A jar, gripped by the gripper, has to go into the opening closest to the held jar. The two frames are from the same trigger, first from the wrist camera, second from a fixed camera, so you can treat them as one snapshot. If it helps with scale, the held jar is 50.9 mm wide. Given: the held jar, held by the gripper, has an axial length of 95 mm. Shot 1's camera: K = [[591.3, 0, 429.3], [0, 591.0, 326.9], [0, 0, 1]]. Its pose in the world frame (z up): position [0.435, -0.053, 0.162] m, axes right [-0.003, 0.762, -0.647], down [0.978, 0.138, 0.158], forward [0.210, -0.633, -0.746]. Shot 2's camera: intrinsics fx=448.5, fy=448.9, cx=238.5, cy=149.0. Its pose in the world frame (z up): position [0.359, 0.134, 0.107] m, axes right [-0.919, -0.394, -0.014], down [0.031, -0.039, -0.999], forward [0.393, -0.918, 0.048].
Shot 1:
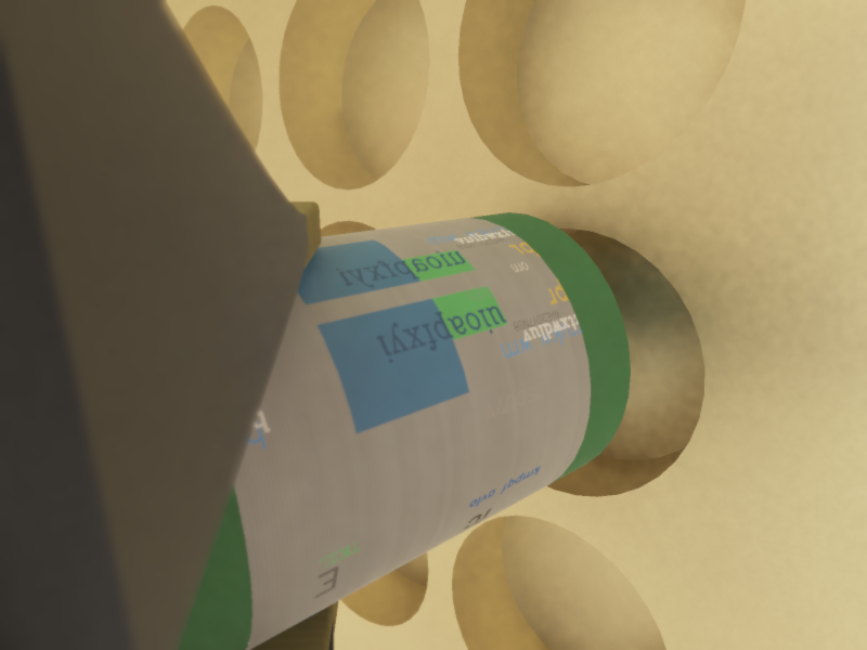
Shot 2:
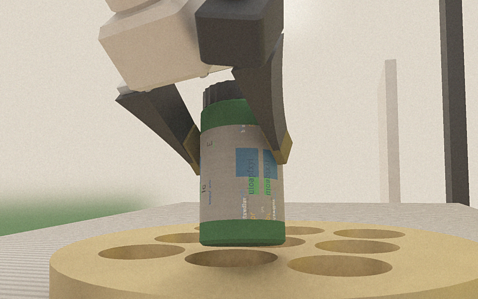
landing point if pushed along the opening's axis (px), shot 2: (242, 256)
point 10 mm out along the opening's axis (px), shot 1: (535, 376)
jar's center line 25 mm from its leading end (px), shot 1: (421, 375)
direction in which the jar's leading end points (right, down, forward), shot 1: [0.78, -0.21, 0.59]
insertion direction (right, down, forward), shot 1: [0.65, -0.16, 0.75]
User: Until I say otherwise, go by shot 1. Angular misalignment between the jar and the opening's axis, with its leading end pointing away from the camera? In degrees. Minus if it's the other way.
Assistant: -12.2
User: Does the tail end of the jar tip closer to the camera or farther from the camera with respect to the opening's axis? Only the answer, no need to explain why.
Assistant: farther
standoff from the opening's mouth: 6 mm
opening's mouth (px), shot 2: (231, 257)
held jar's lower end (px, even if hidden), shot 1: (522, 343)
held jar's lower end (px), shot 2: (242, 245)
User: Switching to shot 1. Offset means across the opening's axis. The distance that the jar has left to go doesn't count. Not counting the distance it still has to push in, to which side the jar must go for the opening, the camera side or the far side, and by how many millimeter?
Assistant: To the camera side, 2 mm.
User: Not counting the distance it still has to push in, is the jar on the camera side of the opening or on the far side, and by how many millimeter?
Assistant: On the far side, 2 mm.
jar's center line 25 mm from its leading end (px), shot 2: (241, 202)
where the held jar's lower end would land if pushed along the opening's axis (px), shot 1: (539, 337)
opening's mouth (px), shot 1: (561, 365)
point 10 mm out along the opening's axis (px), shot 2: (231, 239)
